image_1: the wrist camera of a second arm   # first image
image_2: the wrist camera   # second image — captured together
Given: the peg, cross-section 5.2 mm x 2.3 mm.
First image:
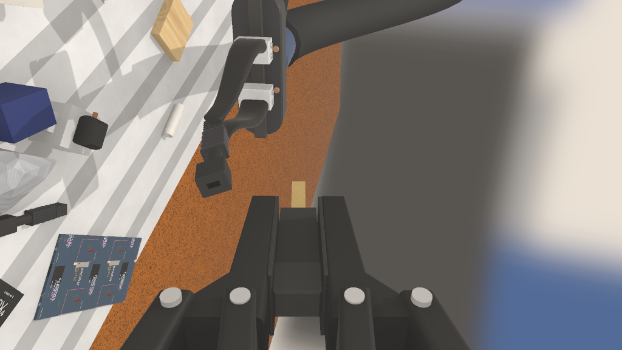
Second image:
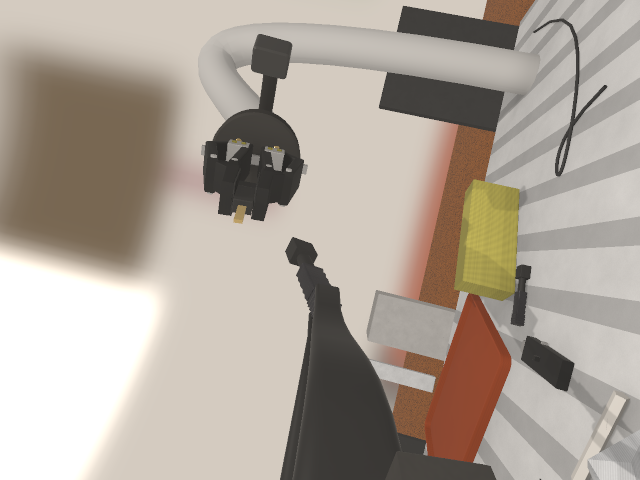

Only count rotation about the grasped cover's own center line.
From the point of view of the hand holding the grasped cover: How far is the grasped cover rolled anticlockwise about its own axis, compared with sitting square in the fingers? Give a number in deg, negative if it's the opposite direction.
-15
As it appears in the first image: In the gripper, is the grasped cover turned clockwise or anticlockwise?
anticlockwise
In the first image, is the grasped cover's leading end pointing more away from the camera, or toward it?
toward
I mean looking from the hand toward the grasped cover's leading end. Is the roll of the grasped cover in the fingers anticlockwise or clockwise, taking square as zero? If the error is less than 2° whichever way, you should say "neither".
clockwise
